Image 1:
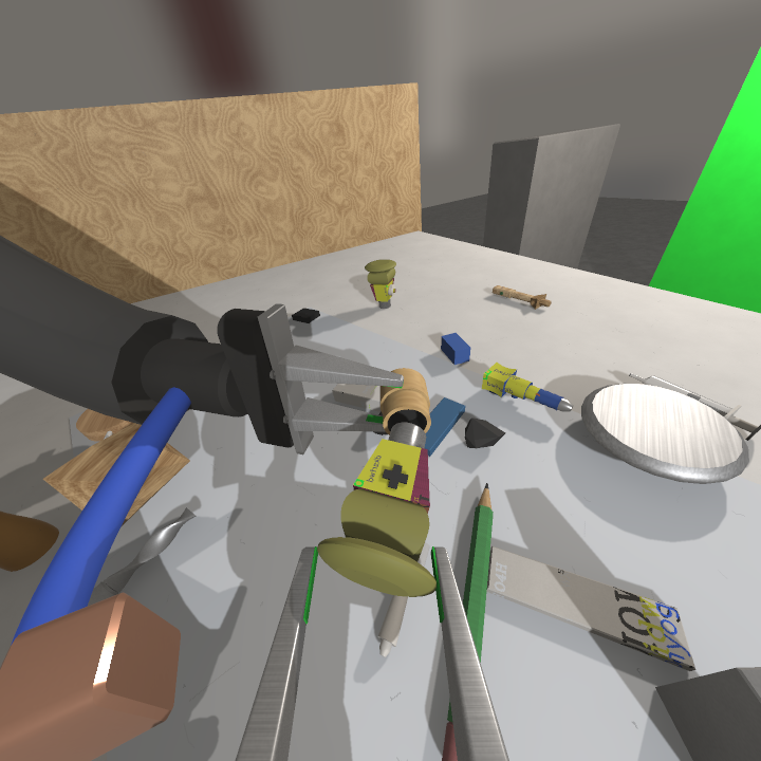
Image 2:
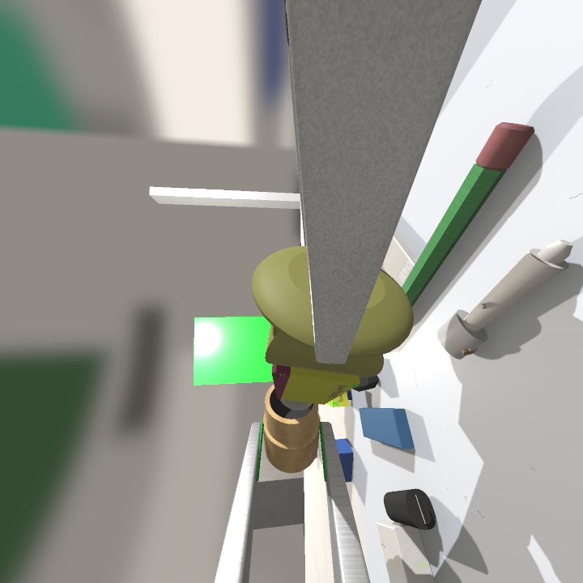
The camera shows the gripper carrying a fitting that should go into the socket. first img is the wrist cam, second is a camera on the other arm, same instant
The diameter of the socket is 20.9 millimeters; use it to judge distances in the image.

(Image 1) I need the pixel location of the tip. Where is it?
x=408, y=433

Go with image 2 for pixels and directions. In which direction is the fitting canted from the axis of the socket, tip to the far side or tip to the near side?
Far side

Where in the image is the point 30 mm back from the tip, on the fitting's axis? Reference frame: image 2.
x=309, y=352

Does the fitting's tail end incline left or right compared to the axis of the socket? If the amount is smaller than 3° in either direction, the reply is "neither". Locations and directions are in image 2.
Right

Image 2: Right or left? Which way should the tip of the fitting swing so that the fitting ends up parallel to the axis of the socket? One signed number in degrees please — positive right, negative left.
9

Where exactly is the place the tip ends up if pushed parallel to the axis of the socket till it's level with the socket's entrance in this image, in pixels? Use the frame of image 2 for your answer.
x=296, y=397

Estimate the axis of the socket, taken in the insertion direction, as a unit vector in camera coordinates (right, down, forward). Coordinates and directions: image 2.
[-0.01, 0.92, 0.39]

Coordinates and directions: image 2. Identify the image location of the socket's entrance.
x=291, y=398

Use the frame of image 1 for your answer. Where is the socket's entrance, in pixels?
x=407, y=424

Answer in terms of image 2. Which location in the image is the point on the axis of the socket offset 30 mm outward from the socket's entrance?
x=292, y=346

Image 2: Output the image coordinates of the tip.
x=296, y=390

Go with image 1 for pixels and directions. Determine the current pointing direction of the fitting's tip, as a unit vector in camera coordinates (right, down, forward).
[0.27, -0.69, 0.67]

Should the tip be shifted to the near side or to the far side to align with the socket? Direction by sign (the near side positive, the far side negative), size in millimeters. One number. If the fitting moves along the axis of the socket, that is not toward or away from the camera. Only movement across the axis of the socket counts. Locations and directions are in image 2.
0.7

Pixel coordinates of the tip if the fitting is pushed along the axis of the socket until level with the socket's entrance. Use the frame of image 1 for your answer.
x=408, y=426

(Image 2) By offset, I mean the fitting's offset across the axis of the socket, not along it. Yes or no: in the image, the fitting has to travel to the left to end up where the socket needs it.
Yes

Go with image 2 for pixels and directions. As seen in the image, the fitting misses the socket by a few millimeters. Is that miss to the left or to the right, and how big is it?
To the right, 2.0 mm

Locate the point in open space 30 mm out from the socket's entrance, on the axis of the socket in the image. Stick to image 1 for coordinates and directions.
x=412, y=473

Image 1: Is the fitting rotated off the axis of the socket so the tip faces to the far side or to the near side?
Near side

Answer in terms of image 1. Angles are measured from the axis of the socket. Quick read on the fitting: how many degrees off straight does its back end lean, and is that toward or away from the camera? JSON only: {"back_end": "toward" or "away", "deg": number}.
{"back_end": "away", "deg": 7}
